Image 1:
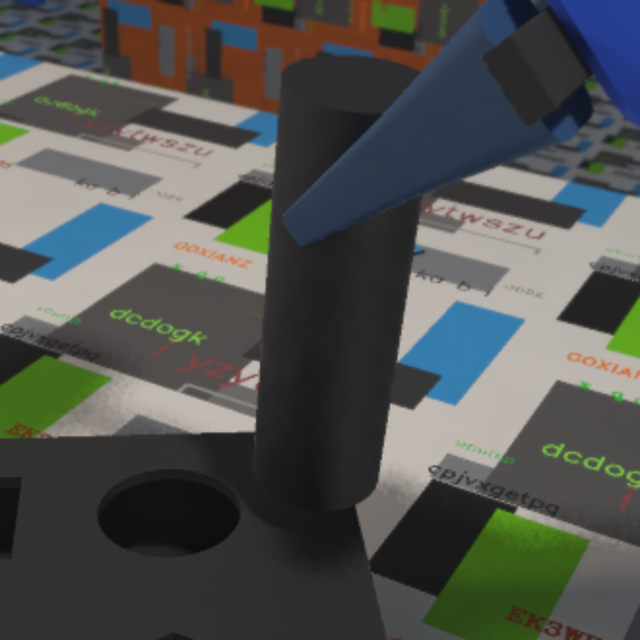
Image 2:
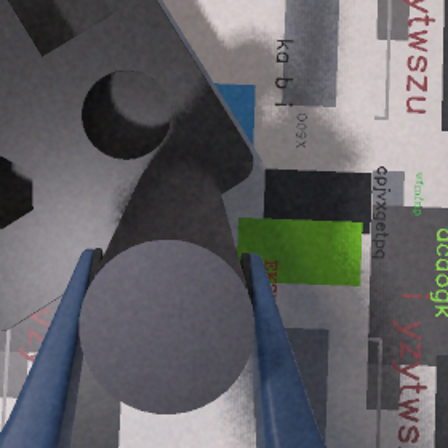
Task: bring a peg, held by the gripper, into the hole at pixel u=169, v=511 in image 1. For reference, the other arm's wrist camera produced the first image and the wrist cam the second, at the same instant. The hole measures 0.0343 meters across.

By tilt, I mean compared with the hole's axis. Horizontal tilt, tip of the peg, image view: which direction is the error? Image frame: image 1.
Left
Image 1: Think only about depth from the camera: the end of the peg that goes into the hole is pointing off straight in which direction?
Away from the camera
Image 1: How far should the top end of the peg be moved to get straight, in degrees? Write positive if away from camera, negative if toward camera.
+2°
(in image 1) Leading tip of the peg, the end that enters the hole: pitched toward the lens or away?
Away
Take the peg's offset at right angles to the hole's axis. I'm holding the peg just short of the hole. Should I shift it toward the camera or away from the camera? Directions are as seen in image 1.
I should shift it toward the camera.
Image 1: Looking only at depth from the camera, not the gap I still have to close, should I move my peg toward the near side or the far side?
Toward the near side.
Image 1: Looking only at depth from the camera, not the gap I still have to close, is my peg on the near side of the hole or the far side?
It's on the far side.
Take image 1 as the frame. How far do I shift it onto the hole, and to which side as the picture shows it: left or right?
35 mm to the left
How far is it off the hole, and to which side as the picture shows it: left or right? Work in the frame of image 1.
35 mm to the right
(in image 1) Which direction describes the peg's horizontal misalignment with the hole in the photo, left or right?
Right
